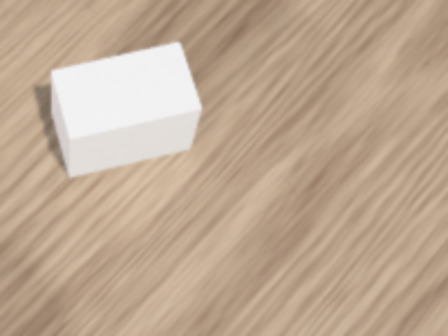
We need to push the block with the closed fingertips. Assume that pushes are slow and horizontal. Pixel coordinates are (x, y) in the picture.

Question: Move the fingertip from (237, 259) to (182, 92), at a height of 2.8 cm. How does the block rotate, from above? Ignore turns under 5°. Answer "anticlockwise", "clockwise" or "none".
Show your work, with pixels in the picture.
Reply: In the picture, it goes mostly up.
The center of mass is at (123, 111). Projected to the push's height, it's at (124, 97).
The push's line passes right of the center of mass.
Pushing up, right of the center of mass, turns it counterclockwise.
Answer: anticlockwise
